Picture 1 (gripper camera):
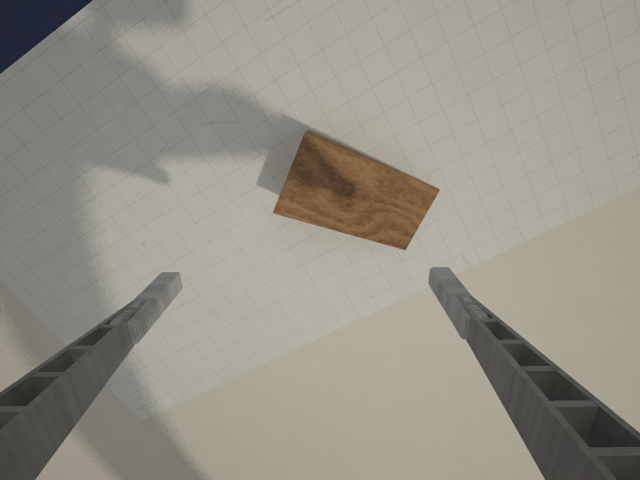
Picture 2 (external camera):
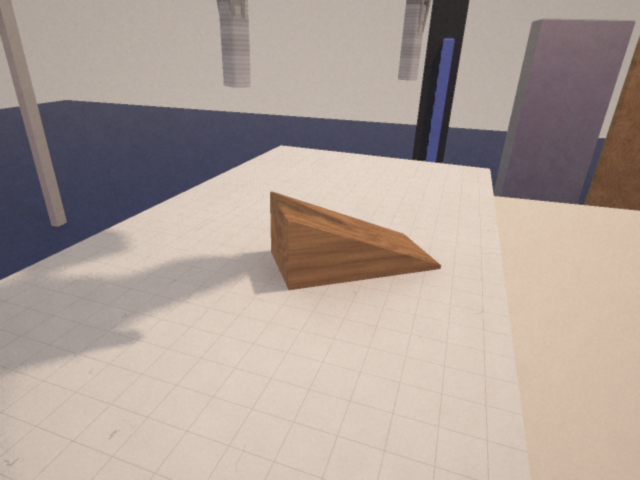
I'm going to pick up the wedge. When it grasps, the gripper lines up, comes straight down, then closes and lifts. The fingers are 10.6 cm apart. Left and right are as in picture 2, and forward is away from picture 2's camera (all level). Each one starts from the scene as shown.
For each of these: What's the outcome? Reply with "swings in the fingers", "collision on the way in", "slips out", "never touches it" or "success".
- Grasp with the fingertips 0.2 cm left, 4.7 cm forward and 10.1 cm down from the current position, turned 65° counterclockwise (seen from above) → success
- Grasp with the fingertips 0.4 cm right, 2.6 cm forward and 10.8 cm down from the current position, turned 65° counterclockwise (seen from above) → success
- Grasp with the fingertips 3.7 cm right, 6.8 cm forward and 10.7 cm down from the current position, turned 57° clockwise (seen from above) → slips out
